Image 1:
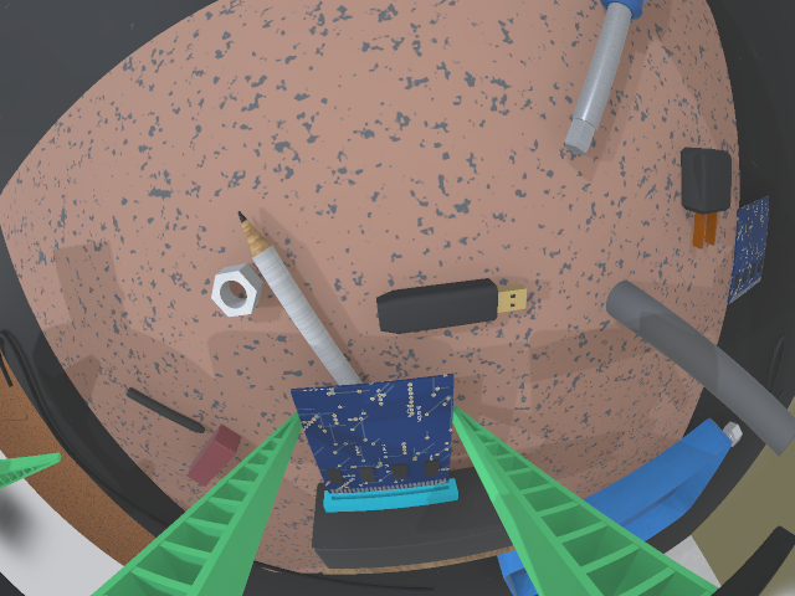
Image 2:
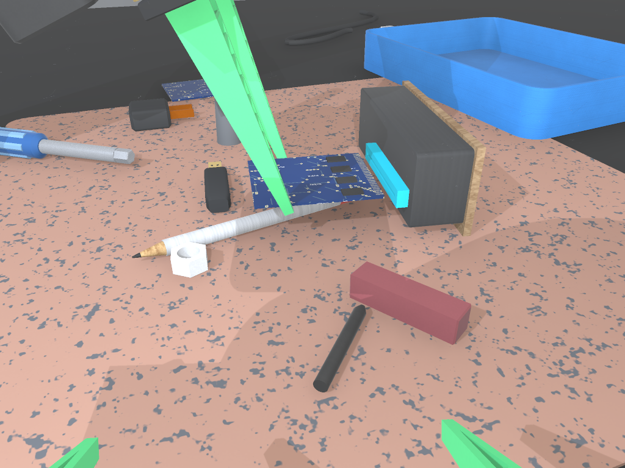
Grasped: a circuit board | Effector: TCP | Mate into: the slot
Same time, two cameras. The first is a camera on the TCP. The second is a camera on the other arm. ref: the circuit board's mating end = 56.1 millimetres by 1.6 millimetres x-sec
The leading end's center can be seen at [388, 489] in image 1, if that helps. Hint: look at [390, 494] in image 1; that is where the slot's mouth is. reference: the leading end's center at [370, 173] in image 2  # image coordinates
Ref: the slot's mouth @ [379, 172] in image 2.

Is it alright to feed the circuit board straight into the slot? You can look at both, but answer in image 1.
Yes. It's lined up and straight, so slide it straight in.
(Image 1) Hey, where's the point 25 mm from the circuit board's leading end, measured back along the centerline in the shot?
[383, 457]
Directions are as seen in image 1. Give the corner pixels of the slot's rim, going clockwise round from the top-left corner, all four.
[332, 496], [447, 485], [448, 488], [332, 499]
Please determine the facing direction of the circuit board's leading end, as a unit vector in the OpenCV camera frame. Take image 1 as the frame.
[0.07, 0.91, 0.41]
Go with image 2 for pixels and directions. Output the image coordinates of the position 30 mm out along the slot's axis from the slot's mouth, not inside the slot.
[326, 176]
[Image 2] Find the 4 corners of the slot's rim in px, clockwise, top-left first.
[367, 151], [394, 194], [394, 197], [367, 154]
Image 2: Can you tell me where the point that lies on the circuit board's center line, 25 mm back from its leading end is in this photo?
[325, 177]
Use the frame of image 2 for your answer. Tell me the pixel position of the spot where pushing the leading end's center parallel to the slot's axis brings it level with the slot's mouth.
[379, 173]
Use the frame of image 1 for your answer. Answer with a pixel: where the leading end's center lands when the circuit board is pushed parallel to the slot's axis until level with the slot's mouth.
[389, 494]
